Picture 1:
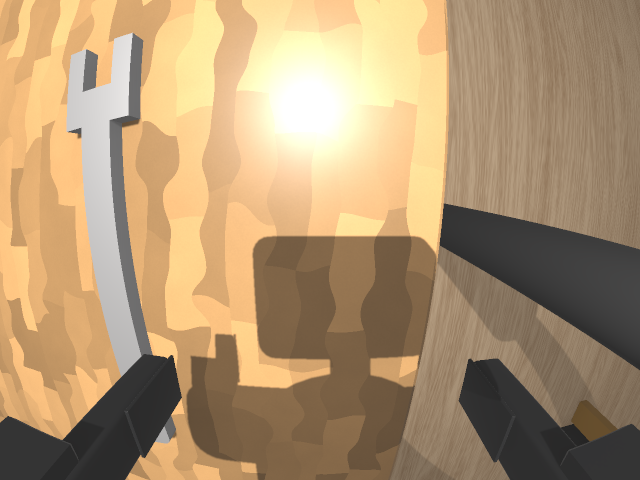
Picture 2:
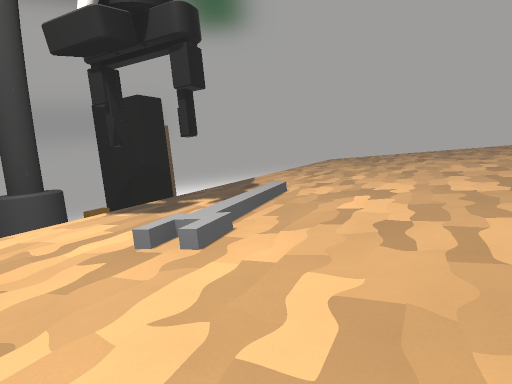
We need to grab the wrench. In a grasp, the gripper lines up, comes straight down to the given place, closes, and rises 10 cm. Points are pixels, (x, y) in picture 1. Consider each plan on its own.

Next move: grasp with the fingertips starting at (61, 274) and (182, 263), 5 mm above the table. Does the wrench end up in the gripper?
Yes

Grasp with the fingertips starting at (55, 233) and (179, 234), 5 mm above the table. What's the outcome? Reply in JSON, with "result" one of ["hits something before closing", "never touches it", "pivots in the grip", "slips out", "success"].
{"result": "success"}

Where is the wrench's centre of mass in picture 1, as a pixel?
(109, 242)

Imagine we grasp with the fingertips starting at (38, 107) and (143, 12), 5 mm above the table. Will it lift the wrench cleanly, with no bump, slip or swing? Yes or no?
No

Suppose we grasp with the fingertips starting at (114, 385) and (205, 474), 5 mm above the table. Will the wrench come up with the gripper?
No

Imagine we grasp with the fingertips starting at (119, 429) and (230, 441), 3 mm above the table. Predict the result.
It swings in the fingers, since they grip too far from its center of mass.
